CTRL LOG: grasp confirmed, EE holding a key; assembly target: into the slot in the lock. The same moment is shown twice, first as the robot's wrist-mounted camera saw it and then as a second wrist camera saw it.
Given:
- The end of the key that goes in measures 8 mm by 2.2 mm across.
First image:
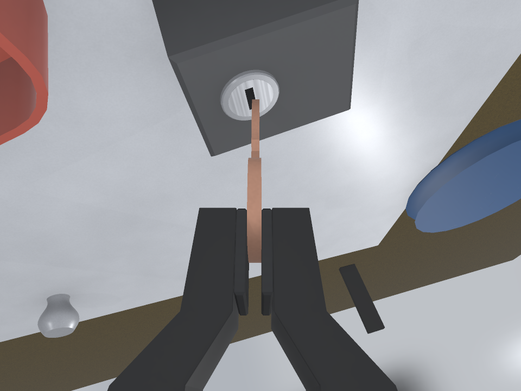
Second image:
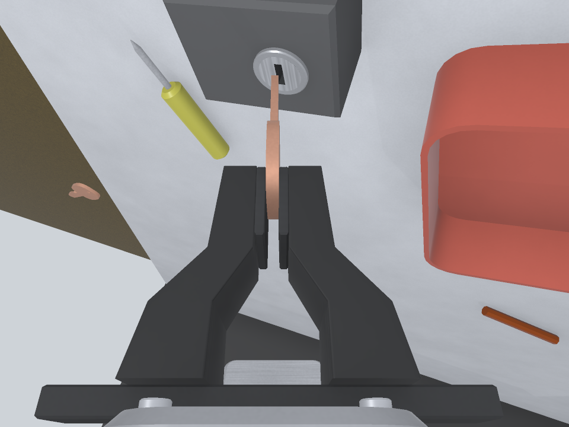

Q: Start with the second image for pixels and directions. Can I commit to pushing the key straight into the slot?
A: No. Swing the key's rear end 15 deg to the left and 10 deg away from the viewer, pivoting on its leading end. Turn it 8 deg anticlockwise, as seen from its rear end. Shift the key 0.8 mm to the right. Then push it straight in.
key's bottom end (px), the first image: [255, 102]
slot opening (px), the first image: [251, 98]
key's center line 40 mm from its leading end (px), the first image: [254, 226]
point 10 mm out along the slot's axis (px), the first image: [261, 122]
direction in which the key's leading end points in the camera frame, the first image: [0.00, -0.88, 0.48]
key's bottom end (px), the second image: [275, 78]
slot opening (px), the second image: [279, 74]
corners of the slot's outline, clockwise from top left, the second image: [273, 63], [281, 64], [285, 84], [278, 83]
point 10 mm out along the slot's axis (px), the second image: [269, 98]
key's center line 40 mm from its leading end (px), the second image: [273, 184]
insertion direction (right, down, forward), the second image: [0.30, -0.86, 0.42]
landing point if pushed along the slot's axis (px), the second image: [277, 74]
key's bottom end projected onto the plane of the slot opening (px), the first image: [254, 97]
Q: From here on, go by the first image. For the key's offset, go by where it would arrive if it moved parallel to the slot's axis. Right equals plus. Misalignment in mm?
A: 0.9 mm
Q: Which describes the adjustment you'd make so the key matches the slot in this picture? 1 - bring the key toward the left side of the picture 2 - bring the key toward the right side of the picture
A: 1
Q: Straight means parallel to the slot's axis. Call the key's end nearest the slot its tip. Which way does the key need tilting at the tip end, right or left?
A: Left
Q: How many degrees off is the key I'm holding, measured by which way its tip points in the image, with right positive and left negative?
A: 18°
